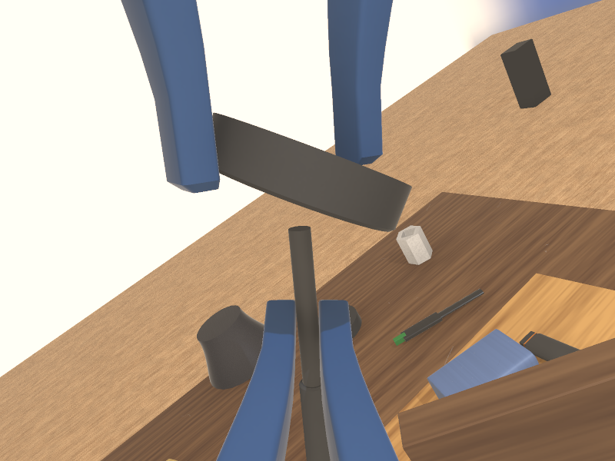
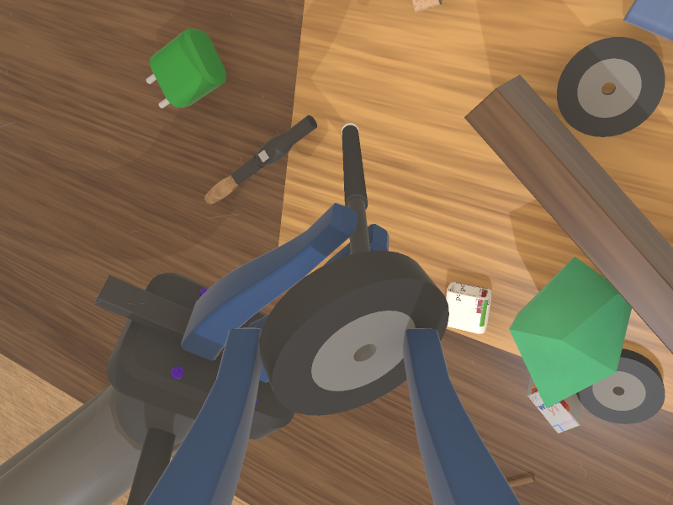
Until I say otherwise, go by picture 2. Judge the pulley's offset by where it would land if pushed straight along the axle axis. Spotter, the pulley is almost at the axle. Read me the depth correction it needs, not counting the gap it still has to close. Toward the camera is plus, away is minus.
+7.0 mm
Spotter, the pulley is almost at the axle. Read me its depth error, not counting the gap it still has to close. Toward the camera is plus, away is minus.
-7.0 mm
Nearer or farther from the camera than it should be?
farther
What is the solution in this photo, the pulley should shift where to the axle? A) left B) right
B
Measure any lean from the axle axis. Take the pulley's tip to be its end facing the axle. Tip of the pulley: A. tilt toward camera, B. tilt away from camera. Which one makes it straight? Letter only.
B
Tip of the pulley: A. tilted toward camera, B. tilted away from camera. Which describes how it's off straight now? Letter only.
A
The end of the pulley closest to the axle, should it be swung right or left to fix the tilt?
It should be swung right.
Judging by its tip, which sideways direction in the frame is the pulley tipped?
Left
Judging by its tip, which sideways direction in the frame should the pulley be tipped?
Right
